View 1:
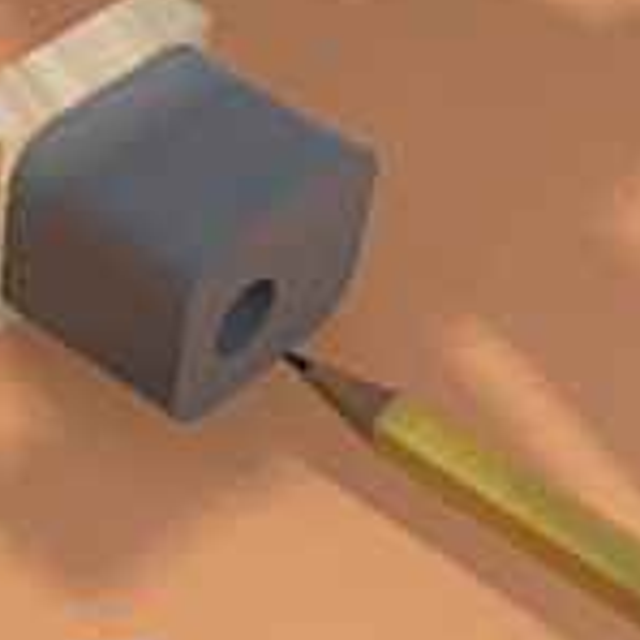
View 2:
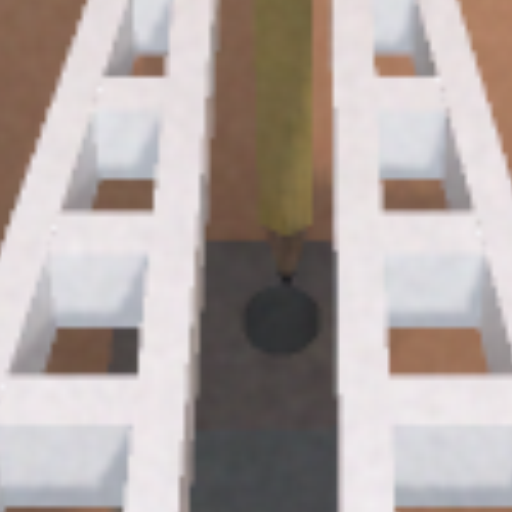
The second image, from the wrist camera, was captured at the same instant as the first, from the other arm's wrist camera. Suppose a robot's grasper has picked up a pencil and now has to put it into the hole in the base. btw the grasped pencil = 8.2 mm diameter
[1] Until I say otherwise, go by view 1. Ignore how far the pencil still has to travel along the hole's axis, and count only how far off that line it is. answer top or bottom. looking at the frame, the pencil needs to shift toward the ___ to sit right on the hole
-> top
